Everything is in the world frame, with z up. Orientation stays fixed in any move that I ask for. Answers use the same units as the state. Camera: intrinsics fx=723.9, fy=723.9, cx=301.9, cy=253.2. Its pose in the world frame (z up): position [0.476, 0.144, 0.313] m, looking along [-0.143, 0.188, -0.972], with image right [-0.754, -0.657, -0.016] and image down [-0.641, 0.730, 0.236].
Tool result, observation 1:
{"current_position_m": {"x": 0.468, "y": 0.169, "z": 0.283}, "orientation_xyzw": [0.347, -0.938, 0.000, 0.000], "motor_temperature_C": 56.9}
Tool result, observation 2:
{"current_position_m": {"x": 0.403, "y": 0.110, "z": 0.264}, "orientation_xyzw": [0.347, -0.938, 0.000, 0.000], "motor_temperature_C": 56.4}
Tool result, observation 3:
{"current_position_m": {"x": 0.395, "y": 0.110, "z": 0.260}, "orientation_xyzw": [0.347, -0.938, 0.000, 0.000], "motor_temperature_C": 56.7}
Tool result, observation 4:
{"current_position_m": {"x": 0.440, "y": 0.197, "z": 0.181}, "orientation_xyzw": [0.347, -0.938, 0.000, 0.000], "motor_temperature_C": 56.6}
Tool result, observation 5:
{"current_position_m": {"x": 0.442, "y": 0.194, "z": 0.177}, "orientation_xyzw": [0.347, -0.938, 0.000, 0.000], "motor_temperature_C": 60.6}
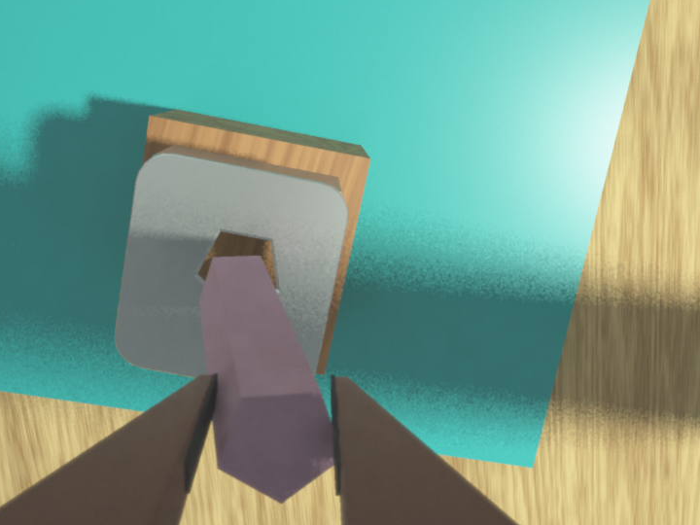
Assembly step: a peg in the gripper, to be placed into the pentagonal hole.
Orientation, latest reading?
[0.347, -0.938, 0.000, 0.000]

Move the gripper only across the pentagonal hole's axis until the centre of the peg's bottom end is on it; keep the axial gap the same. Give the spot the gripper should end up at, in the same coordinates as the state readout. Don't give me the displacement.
{"x": 0.443, "y": 0.194, "z": 0.177}

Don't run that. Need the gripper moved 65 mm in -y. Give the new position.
{"x": 0.442, "y": 0.129, "z": 0.177}
